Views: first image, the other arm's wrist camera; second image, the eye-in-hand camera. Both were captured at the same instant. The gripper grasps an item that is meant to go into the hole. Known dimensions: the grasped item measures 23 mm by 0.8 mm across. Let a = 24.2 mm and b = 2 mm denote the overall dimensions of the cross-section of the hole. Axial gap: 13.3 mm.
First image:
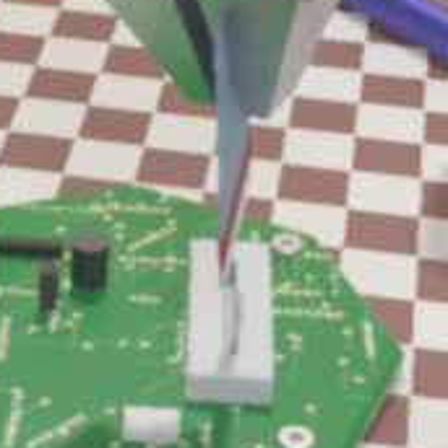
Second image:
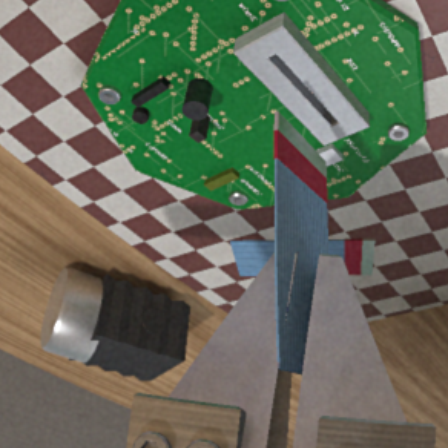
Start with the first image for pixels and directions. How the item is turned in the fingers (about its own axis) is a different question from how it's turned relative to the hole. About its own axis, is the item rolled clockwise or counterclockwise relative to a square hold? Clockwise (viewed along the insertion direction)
Counterclockwise
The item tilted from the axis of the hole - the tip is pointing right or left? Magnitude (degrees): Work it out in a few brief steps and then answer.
Tip at [235, 232]
20 mm back along its center line: [234, 130]
If it were straight, that would be at [246, 114]
The difference has a component of 10.3 px left
At about 7.2 px/mm, that's 10.3 / 7.2 = 1.4 mm
Its back end leans asin(1.4 / 20) = 4° that way, so its tip points right
So: Right, 4°
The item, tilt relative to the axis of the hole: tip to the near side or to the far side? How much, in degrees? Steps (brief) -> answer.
If it were straight, the item would be seen about 56° from end-on
It's seen about 45° from end-on
Its back end leans 56 - 45 = 11° to the near side, so its tip points to the far side
So: Far side, 11°
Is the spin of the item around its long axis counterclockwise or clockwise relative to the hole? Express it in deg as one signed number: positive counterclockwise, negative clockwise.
-10
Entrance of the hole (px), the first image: [230, 303]
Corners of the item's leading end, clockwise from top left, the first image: [245, 179], [250, 179], [224, 288], [218, 287]
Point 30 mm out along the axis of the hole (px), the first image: [246, 133]
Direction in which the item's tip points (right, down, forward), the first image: [0.05, 0.67, 0.74]
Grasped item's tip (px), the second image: [302, 138]
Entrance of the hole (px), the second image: [305, 92]
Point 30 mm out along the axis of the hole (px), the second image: [299, 204]
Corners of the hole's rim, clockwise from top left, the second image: [268, 59], [276, 54], [338, 122], [330, 126]
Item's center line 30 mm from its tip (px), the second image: [305, 281]
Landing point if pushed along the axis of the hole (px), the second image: [304, 93]
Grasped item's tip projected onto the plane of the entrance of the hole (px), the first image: [228, 304]
